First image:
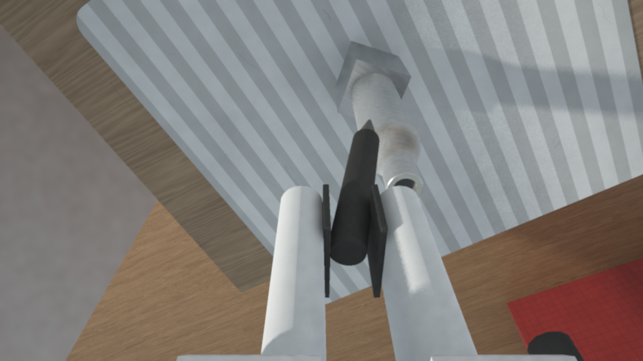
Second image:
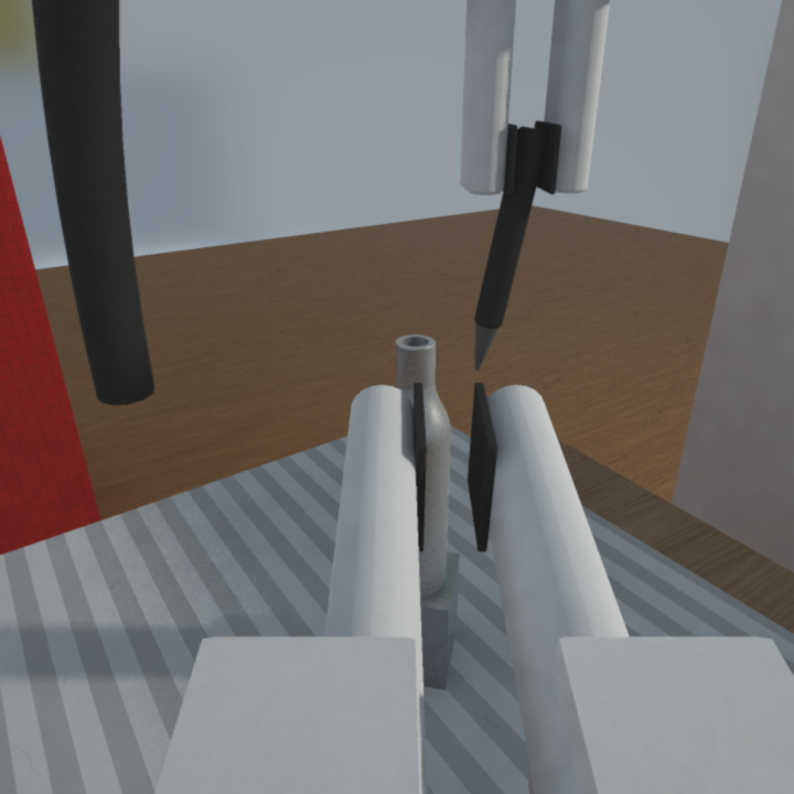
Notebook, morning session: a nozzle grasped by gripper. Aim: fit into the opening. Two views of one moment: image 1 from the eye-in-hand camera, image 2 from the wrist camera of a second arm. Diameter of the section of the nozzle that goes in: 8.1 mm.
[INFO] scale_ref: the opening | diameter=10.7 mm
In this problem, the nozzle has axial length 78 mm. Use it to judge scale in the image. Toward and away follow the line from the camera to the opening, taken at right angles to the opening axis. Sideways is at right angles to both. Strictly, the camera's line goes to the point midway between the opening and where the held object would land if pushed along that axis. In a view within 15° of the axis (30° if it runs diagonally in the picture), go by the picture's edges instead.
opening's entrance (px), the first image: x=405, y=188
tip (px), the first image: x=369, y=121
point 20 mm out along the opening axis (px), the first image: x=414, y=216
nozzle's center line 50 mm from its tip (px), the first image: x=357, y=189
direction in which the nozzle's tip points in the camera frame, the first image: [0.17, -0.53, 0.83]
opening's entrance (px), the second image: x=415, y=341
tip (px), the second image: x=476, y=369
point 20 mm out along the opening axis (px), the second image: x=415, y=292
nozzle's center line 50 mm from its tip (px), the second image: x=511, y=224
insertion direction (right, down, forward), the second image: [0.01, 0.90, 0.43]
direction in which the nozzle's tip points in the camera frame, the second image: [-0.17, 0.90, 0.40]
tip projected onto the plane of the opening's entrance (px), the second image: x=476, y=373
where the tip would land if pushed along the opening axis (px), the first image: x=369, y=119

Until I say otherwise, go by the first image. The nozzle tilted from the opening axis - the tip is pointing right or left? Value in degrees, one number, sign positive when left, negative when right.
-10

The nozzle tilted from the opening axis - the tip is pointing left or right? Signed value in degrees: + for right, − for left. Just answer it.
10

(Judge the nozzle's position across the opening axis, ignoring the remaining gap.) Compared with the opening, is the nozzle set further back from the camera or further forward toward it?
Further forward

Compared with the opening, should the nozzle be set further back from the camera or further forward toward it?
Further back

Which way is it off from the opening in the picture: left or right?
Left

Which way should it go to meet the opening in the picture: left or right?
Right

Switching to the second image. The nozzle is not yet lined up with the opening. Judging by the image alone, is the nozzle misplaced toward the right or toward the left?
Toward the right

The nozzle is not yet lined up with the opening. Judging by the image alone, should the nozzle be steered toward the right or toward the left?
Toward the left
